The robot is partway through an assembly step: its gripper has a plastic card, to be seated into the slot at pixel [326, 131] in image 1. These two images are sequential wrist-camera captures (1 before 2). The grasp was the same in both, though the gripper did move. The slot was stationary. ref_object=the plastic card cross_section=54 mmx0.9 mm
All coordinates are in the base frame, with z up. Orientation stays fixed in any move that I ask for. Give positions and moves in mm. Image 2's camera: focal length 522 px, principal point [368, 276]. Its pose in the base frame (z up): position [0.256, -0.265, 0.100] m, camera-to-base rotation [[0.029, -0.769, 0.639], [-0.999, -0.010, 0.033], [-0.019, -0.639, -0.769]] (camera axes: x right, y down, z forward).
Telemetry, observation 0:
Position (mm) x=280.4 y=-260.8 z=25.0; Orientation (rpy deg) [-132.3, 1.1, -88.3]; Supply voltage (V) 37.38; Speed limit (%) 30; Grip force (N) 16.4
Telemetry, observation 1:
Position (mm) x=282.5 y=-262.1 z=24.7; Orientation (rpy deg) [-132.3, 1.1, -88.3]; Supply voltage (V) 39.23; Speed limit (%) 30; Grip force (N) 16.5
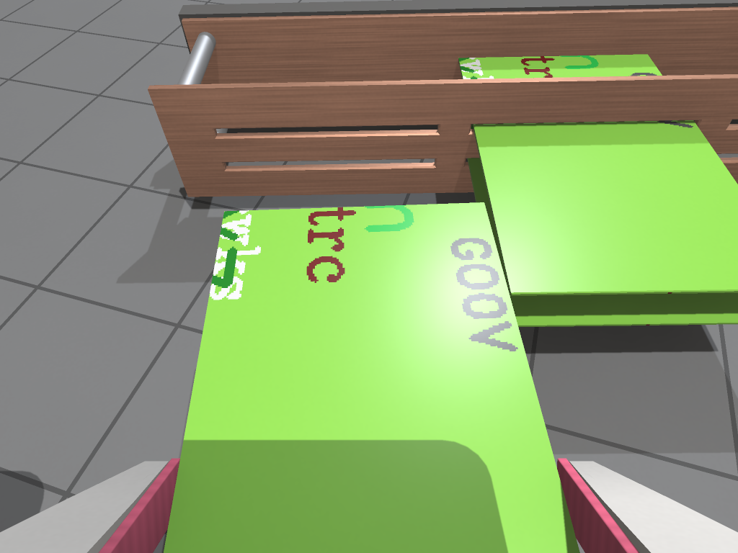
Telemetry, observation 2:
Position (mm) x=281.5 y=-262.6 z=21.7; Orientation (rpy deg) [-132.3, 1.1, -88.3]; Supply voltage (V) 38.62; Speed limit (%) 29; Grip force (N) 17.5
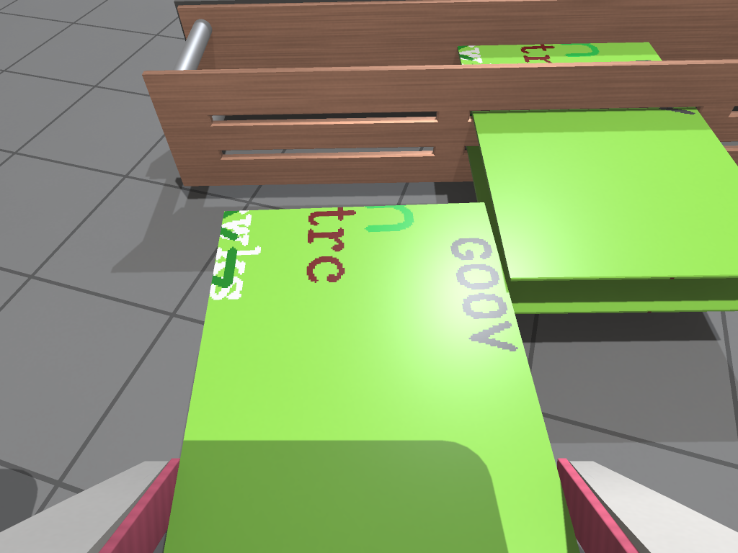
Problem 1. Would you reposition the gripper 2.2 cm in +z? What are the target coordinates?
x=281.5 y=-262.6 z=43.7
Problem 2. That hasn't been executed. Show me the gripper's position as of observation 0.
x=280.4 y=-260.8 z=25.0
